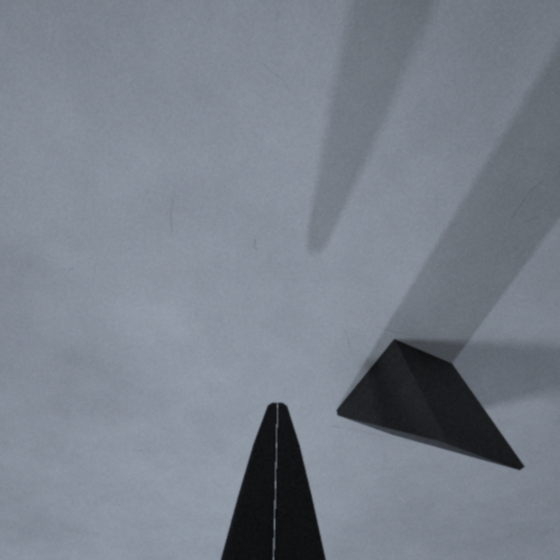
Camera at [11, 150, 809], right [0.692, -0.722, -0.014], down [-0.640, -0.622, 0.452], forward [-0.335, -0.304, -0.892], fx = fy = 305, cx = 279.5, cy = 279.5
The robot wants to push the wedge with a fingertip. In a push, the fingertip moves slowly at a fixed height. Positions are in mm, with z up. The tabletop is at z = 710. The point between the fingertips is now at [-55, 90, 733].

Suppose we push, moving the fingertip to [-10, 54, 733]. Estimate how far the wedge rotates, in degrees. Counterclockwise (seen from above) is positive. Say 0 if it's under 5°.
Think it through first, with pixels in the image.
The push goes from [277, 406] to [444, 393].
In the image, it goes mostly right.
The center of mass is at [413, 406]. Projected to the push's height, it's at [421, 424].
The push's line passes above the center of mass.
Pushing right, above the center of mass, turns it clockwise.
Answer: -37
